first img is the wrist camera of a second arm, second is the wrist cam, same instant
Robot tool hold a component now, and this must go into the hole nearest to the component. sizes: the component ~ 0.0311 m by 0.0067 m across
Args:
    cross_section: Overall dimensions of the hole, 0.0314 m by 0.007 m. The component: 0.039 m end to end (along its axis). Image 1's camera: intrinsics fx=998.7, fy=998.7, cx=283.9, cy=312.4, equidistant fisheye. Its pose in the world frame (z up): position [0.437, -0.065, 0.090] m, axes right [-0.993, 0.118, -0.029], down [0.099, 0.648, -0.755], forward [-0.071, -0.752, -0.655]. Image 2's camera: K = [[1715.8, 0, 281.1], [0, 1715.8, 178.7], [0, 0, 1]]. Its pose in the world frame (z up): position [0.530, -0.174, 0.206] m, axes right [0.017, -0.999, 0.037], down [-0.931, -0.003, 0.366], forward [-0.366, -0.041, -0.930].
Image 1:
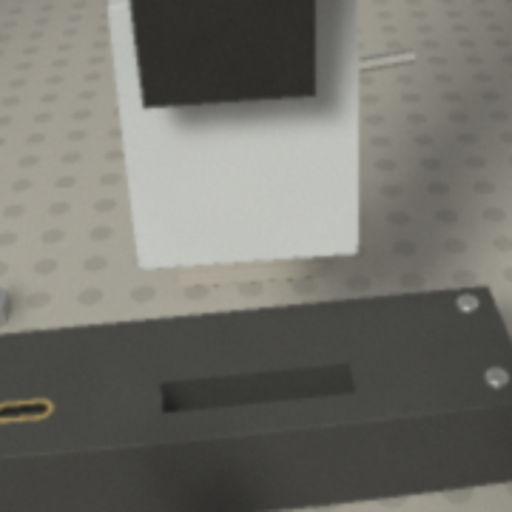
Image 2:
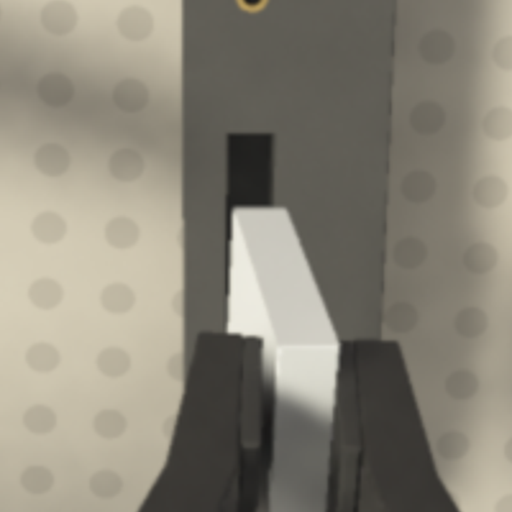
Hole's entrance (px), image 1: (257, 387)
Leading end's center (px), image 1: (247, 250)
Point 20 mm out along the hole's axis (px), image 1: (251, 293)
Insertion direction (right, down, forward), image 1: [0.03, 0.76, 0.65]
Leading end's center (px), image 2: (253, 316)
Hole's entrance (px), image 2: (249, 233)
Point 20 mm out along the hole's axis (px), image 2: (252, 291)
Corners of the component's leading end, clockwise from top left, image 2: (233, 207), (285, 207), (272, 418), (223, 420)
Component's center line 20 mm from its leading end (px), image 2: (276, 389)
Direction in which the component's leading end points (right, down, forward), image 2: [-0.15, -0.37, 0.92]
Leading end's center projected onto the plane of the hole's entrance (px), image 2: (249, 232)
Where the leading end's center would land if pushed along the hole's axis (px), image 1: (256, 388)

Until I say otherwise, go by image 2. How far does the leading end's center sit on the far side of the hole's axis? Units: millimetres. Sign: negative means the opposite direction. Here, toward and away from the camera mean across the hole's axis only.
-0.1

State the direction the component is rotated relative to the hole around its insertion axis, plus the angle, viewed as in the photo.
clockwise, 2°

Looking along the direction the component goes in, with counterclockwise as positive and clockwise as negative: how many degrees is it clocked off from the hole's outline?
-2°

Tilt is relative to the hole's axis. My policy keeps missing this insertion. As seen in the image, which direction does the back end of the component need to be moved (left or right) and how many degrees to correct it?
Left, 6 degrees
